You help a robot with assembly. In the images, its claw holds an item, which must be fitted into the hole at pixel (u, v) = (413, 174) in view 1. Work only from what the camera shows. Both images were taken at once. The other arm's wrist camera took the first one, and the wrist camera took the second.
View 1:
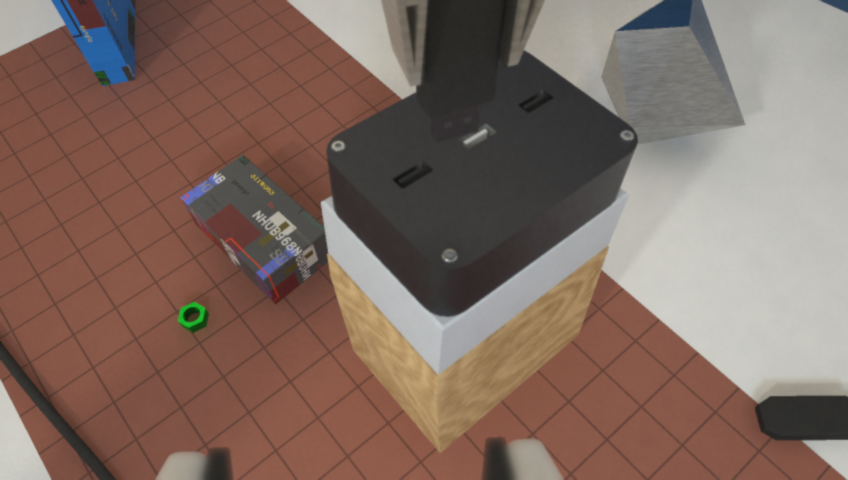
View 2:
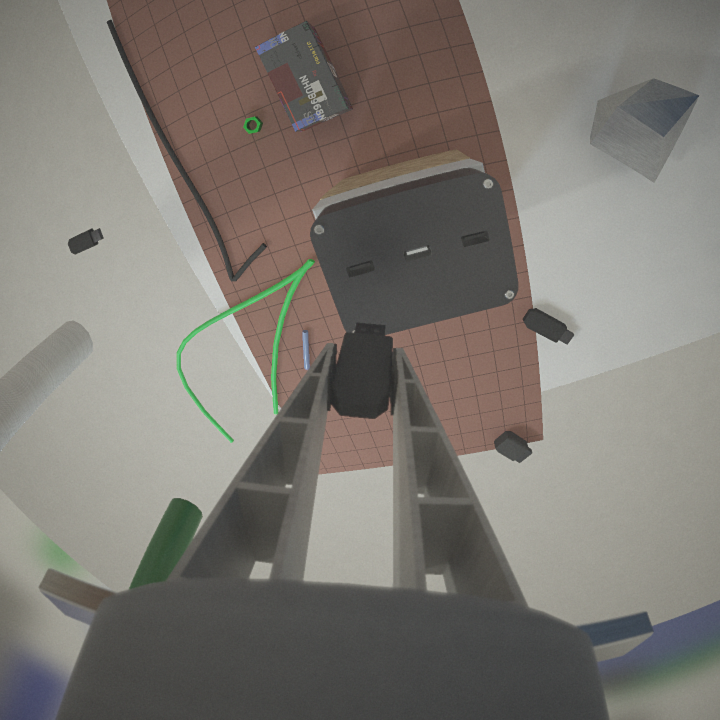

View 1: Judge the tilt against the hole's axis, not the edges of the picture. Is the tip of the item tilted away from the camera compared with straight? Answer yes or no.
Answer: yes
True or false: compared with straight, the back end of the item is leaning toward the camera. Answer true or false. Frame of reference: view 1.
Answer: true
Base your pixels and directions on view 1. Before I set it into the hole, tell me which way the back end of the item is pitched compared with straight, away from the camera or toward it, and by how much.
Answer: Toward the camera by 2°
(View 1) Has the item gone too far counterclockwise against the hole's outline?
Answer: No
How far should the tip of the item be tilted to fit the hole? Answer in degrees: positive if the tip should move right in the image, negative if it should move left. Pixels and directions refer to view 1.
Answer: -2°
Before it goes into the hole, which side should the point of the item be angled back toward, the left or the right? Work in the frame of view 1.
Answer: It should be angled back toward the left.
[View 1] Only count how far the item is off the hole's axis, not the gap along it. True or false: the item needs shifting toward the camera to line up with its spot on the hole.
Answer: False
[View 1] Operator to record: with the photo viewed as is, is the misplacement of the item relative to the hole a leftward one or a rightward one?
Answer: Rightward
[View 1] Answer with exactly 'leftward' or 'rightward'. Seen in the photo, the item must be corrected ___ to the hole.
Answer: leftward
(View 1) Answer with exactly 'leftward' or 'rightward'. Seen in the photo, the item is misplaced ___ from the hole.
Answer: rightward
